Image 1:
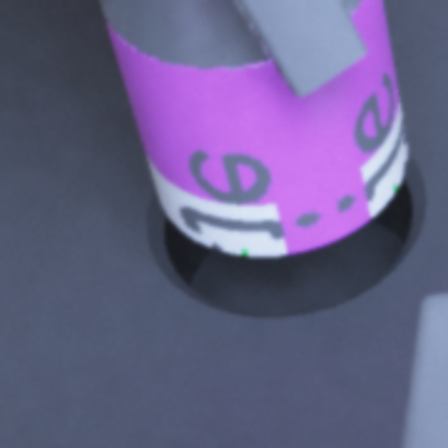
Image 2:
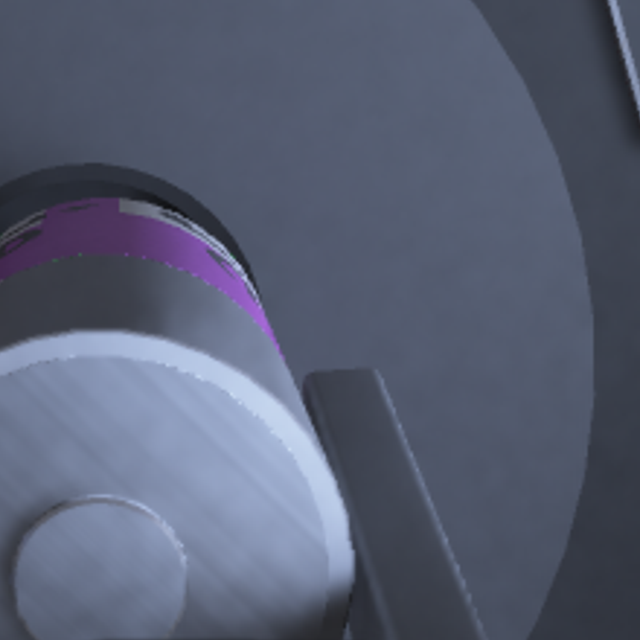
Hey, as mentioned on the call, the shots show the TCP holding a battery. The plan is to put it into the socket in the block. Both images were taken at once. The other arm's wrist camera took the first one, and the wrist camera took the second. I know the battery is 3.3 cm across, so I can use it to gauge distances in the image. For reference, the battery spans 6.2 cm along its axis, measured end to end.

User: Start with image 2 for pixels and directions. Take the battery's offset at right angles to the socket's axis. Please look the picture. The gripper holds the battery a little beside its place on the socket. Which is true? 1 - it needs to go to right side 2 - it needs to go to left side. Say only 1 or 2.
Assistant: 2
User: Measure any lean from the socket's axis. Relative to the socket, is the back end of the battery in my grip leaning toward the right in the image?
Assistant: No
